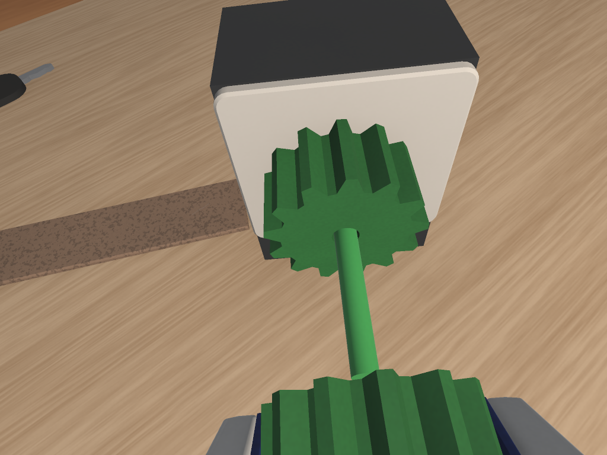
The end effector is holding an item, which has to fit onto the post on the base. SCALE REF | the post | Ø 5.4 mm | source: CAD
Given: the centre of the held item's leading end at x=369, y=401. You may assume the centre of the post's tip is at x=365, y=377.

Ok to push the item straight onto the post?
Yes. It's lined up and straight, so guide it straight on.
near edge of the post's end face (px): x=365, y=373
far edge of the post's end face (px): x=366, y=381
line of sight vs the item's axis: 78 degrees
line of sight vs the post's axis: 75 degrees
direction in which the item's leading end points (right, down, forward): [-0.06, -0.80, 0.60]
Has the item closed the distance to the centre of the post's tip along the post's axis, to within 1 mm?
no
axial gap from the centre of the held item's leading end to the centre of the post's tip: 4.2 mm
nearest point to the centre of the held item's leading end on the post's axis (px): x=369, y=401
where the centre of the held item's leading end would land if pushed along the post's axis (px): x=365, y=377
